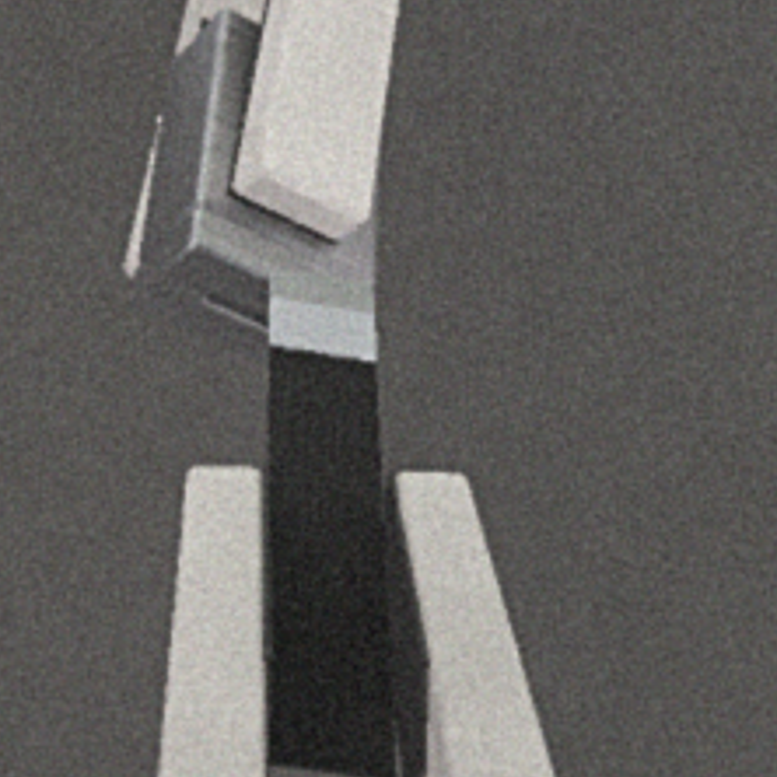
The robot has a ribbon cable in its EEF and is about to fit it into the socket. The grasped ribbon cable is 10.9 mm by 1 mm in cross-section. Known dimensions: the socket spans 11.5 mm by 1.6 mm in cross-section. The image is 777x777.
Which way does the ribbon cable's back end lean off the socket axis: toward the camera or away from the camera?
toward

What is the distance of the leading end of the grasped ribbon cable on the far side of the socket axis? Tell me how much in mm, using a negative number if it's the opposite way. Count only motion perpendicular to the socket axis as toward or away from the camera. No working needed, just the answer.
-13

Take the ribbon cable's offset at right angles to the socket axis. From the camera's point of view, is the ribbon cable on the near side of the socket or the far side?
The near side.

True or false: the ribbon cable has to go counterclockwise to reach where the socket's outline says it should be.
False.

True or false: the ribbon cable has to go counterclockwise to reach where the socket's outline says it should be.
False.

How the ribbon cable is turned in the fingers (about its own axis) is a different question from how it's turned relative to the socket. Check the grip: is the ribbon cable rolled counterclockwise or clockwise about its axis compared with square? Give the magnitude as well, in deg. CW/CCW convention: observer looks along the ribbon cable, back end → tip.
clockwise, 11 degrees

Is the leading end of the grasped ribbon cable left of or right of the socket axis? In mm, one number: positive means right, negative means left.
7

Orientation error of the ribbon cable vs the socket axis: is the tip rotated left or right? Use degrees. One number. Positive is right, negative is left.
-3

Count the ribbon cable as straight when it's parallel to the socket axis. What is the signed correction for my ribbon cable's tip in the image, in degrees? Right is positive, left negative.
3°
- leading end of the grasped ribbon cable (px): (321, 278)
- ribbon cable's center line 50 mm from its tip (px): (329, 750)
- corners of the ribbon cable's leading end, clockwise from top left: (271, 267), (372, 284), (370, 290), (269, 273)
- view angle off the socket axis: 55 degrees
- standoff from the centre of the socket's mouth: 4 mm
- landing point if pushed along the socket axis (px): (323, 251)
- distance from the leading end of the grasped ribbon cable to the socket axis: 15 mm
